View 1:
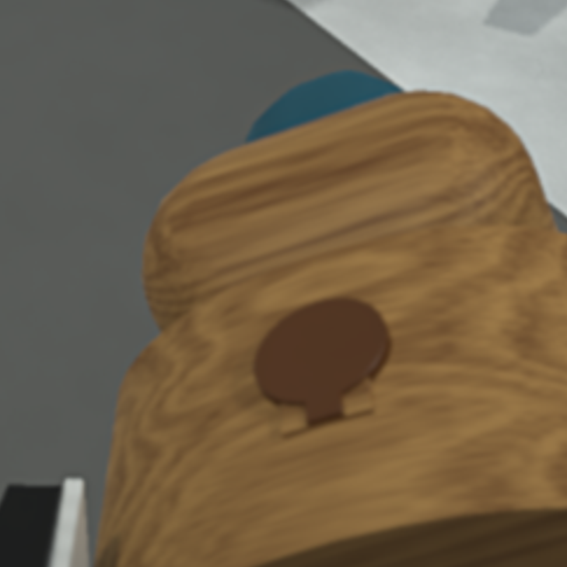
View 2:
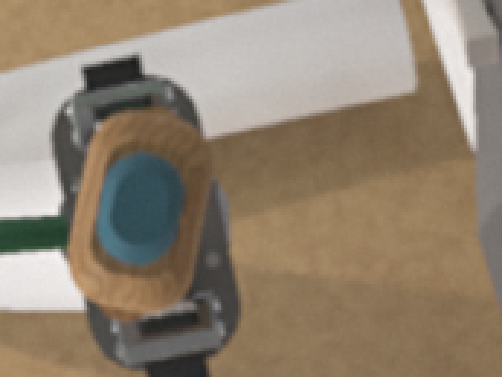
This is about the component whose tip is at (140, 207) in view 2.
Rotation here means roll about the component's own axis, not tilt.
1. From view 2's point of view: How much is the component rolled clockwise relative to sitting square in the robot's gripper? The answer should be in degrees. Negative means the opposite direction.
+24
